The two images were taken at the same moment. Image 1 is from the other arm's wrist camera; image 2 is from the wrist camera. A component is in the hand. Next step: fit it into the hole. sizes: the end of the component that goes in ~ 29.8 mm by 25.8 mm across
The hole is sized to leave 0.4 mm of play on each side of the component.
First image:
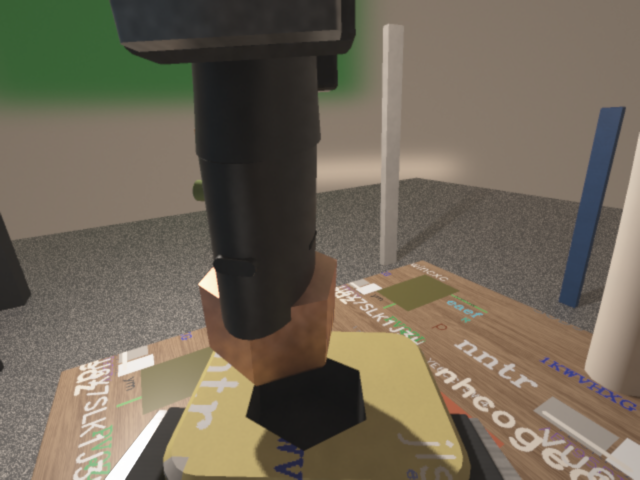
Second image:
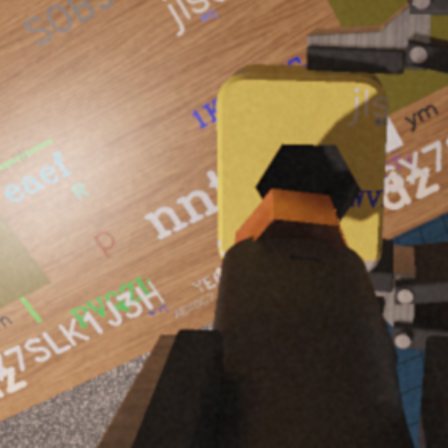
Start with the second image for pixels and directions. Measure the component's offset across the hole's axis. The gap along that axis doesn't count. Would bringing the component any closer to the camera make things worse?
No
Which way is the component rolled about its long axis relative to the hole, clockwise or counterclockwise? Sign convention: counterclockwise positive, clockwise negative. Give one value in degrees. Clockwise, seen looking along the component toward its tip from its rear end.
-8.7
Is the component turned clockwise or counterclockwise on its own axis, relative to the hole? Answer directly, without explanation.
clockwise
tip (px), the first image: [276, 336]
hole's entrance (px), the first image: [307, 391]
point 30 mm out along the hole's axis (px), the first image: [308, 278]
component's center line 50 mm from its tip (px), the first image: [263, 110]
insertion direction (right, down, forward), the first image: [-0.02, 0.94, 0.33]
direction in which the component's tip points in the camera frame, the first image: [-0.02, 0.89, 0.45]
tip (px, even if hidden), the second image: [292, 235]
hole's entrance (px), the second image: [308, 188]
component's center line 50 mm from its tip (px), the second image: [308, 377]
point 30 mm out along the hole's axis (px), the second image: [301, 241]
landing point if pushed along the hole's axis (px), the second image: [295, 213]
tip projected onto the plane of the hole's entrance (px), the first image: [277, 380]
